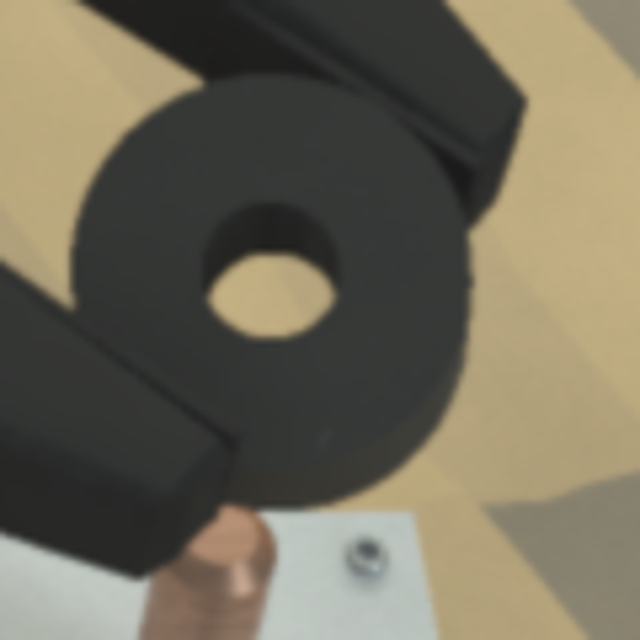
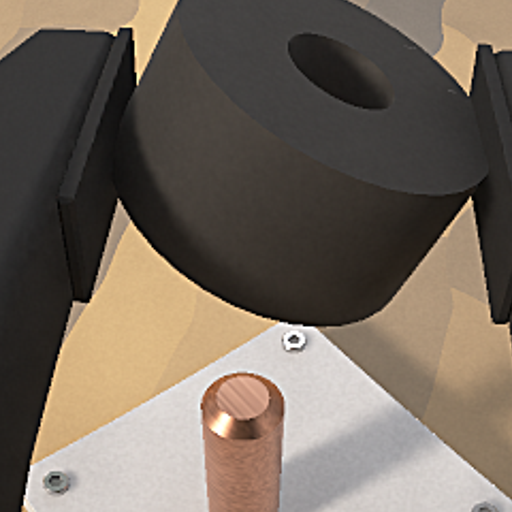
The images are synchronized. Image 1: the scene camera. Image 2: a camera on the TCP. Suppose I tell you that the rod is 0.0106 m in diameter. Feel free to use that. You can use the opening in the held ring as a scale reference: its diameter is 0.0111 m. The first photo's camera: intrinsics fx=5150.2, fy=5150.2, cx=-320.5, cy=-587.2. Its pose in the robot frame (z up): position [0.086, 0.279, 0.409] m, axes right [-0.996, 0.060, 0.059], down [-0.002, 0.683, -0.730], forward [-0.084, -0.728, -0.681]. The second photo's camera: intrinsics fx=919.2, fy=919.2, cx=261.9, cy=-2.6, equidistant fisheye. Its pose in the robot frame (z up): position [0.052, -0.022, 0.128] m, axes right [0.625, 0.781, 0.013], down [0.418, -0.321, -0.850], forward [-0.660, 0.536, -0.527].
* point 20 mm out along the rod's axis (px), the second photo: [242, 298]
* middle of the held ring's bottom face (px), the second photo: [261, 202]
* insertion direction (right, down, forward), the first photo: [-0.06, 0.73, 0.68]
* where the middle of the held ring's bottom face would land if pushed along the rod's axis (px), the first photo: [220, 554]
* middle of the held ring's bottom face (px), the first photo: [273, 319]

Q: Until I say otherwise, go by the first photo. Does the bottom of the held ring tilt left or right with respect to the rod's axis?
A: right

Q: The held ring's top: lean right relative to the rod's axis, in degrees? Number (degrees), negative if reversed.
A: -4
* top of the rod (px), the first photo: [220, 533]
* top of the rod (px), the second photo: [242, 397]
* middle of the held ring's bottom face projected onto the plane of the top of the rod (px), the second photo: [258, 390]
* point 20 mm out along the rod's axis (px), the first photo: [251, 397]

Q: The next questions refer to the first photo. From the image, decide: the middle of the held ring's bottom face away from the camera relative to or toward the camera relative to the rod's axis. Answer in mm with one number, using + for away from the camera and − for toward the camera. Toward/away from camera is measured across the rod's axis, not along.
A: -2

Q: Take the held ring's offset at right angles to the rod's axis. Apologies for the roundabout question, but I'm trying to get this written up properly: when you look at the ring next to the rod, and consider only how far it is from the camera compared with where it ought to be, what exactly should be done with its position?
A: Move it farther from the camera

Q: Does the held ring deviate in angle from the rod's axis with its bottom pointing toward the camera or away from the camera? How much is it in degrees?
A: 25° away
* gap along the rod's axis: 34 mm
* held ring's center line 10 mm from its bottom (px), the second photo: [306, 128]

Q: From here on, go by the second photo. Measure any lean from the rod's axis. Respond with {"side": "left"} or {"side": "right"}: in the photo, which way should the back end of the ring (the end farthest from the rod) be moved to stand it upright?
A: {"side": "left"}

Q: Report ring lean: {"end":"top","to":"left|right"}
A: {"end":"top","to":"right"}
